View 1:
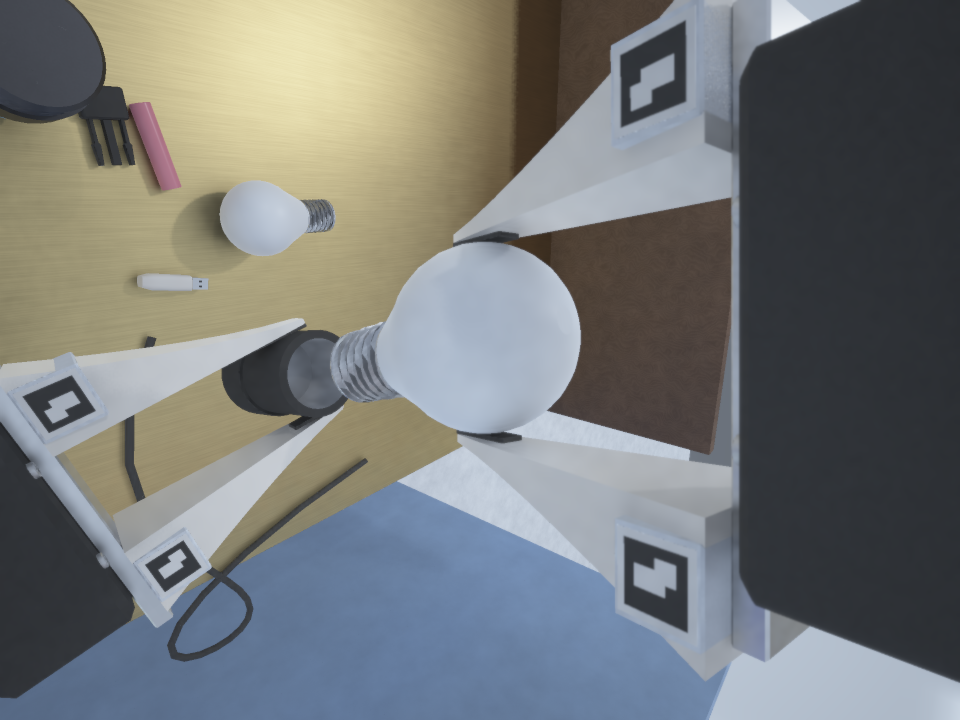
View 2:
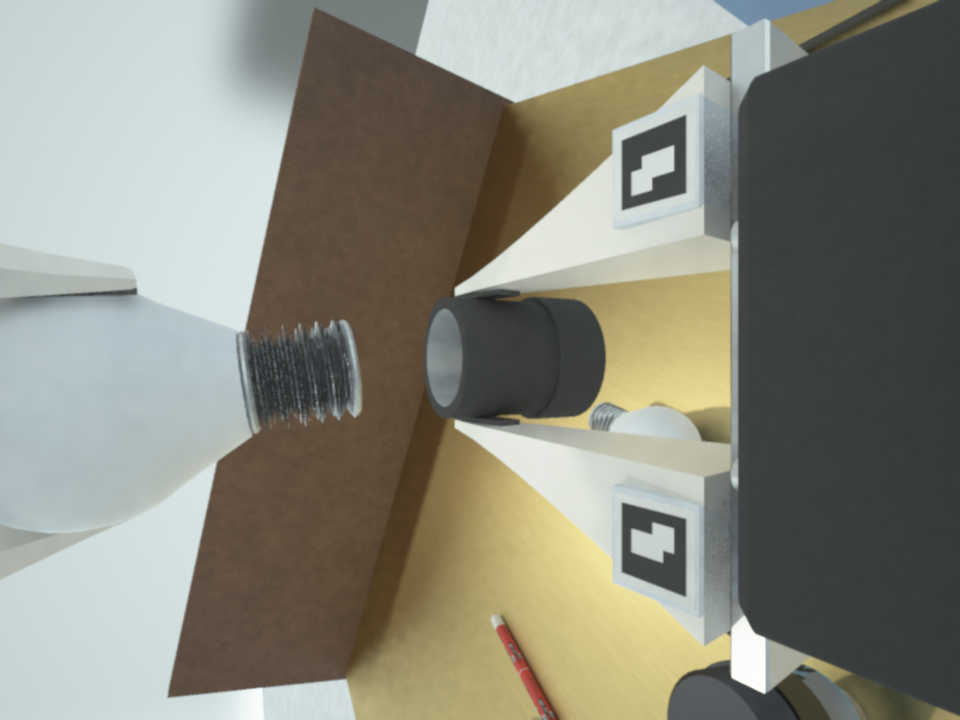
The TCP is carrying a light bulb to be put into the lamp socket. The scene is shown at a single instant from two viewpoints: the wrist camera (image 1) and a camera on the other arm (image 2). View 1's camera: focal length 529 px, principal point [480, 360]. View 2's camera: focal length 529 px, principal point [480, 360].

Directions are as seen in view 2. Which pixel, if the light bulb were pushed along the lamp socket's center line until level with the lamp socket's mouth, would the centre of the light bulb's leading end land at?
[442, 367]
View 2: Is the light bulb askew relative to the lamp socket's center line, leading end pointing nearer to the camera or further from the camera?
nearer
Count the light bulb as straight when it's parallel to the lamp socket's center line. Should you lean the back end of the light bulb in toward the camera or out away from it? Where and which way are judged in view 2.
toward
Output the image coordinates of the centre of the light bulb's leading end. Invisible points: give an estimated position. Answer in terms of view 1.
[359, 367]
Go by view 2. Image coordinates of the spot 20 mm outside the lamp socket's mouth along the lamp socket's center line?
[371, 357]
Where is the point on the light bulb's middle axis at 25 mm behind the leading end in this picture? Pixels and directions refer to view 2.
[248, 382]
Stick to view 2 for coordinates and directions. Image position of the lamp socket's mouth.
[443, 357]
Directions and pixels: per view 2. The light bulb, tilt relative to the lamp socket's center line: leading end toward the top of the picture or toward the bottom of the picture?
up
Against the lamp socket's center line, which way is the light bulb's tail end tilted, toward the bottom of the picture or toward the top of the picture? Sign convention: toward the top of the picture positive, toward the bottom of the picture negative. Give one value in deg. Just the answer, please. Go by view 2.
-8
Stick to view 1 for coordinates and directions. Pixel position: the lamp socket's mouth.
[319, 373]
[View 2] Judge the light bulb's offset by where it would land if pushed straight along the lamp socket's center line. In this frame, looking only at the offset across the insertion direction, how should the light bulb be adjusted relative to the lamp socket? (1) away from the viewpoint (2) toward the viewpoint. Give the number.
2
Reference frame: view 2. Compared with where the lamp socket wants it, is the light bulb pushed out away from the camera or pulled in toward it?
Pushed out
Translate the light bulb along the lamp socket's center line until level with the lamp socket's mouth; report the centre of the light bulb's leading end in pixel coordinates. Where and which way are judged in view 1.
[318, 366]
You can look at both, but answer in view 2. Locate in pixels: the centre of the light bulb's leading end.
[352, 367]
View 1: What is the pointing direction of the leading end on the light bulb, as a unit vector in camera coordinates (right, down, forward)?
[-0.76, 0.15, 0.63]
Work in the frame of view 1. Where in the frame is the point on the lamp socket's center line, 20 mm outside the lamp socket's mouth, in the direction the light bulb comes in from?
[351, 374]
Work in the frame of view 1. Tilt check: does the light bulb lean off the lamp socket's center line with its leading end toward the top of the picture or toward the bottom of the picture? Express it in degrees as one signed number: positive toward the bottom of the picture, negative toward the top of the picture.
9
